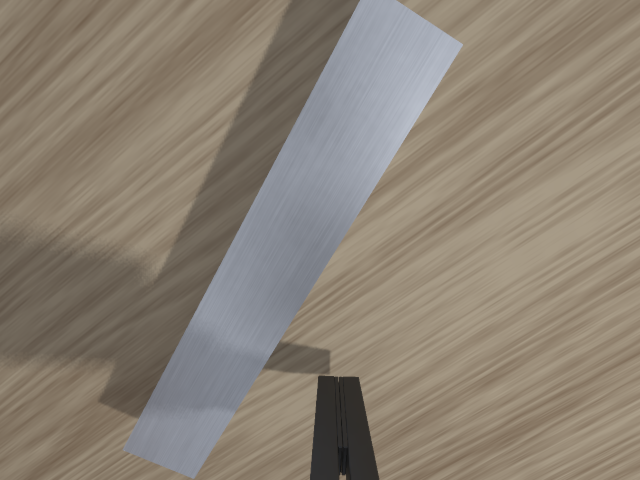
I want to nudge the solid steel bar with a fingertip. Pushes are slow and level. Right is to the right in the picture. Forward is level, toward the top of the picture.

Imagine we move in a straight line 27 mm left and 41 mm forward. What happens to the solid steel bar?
It slides, and turns clockwise by about 15° (seen from above).
